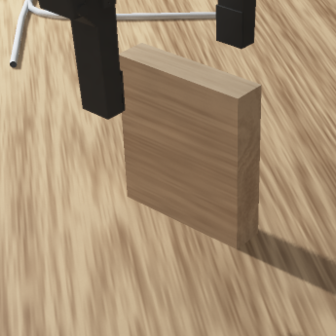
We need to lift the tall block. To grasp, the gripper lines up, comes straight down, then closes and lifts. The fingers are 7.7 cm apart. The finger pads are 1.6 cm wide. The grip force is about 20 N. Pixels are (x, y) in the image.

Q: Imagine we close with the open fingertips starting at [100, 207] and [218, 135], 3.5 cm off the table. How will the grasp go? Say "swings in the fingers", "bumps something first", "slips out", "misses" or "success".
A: success
